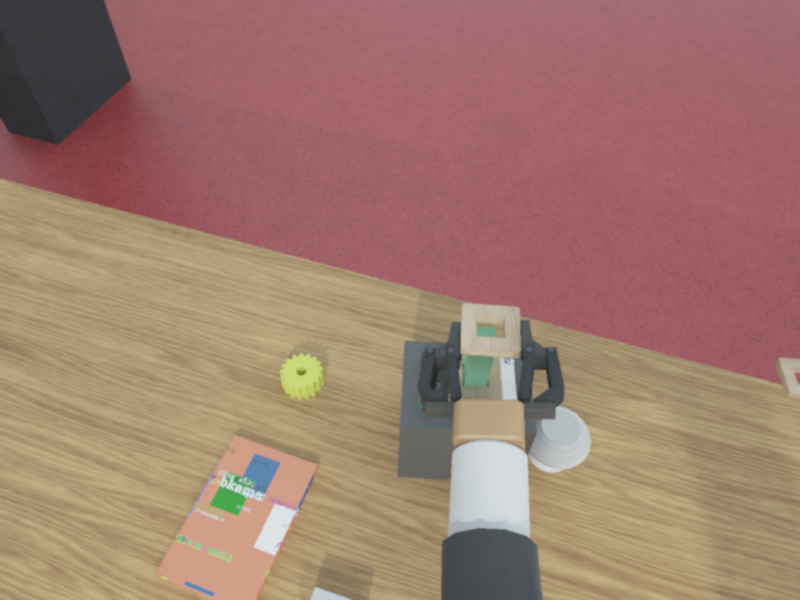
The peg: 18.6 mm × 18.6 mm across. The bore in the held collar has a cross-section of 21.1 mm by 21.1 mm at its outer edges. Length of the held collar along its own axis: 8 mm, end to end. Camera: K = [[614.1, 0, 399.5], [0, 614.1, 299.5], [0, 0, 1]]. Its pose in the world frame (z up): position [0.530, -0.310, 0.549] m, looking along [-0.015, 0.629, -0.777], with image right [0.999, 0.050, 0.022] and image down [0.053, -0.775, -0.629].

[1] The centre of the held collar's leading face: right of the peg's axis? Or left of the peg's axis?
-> right
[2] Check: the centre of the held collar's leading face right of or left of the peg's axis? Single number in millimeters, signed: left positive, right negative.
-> -3.9
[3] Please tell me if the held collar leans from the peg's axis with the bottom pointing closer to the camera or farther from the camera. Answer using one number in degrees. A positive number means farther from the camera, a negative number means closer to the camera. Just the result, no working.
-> -4
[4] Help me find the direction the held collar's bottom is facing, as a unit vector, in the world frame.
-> [0.03, -0.07, -1.00]
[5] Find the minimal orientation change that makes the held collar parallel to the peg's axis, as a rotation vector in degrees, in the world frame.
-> [4, 2, 0]
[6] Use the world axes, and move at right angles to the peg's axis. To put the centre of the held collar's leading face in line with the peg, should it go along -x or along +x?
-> -x
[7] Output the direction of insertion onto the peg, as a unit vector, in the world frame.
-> [0.00, 0.00, -1.00]
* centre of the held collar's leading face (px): [489, 333]
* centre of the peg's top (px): [483, 336]
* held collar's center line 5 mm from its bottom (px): [490, 329]
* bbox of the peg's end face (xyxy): [471, 325, 496, 347]
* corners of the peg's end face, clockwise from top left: [471, 325], [495, 327], [496, 347], [471, 345]
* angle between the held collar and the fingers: 96 degrees
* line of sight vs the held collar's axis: 41 degrees
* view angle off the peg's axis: 37 degrees
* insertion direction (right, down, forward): [-0.02, 0.63, 0.78]
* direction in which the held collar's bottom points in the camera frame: [0.00, 0.69, 0.73]
